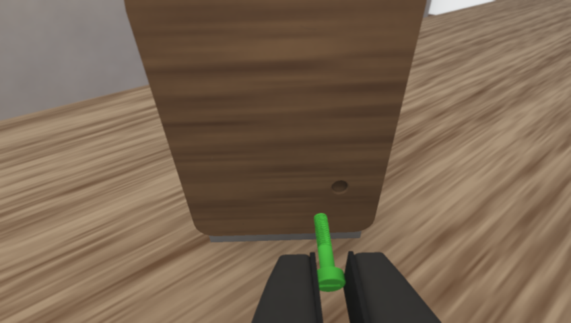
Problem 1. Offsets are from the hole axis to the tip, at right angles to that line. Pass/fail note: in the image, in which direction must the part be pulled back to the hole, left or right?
Right

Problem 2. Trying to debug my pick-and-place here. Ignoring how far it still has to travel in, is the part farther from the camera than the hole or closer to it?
Farther

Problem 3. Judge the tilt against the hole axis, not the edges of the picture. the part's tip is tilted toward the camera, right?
yes

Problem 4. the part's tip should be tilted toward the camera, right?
no

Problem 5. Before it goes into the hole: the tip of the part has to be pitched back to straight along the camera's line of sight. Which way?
Away from the lens
